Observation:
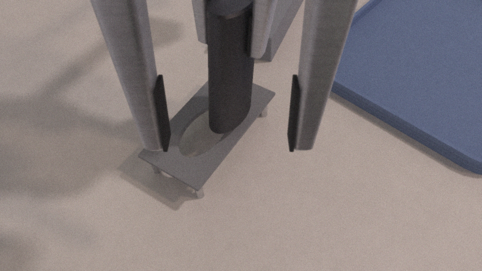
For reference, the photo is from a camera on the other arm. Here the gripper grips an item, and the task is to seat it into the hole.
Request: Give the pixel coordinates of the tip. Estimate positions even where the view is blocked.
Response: (230, 113)
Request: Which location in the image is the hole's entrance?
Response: (204, 129)
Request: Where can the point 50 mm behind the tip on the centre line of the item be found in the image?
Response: (232, 43)
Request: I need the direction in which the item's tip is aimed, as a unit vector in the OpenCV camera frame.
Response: [-0.05, 0.69, 0.73]
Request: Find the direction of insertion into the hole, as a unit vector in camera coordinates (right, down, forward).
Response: [0.05, 0.59, 0.80]
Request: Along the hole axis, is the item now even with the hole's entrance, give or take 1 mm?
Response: no
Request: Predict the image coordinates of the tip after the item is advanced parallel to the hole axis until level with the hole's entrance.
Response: (231, 119)
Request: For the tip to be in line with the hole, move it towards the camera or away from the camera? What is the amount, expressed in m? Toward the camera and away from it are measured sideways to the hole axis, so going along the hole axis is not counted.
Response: towards, 0.0052 m
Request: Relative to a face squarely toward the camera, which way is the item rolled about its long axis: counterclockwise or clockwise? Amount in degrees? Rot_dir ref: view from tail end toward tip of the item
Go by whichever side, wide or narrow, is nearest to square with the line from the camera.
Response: clockwise, 23 deg
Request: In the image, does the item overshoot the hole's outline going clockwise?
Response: No.
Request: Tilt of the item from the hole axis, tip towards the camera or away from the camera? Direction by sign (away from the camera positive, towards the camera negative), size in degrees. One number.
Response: -6
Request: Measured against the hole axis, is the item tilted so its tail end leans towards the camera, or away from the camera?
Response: away
